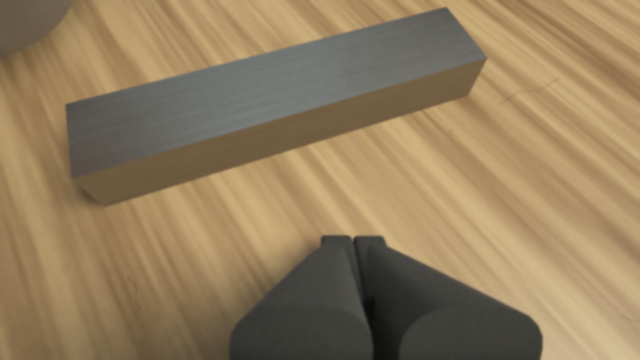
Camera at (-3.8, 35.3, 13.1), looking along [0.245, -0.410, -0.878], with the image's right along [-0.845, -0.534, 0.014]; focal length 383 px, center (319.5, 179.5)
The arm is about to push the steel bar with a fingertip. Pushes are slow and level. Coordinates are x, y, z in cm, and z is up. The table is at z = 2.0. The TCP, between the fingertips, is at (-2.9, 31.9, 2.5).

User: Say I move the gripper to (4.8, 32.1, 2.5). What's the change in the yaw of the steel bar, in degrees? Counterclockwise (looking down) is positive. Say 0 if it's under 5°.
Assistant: -16
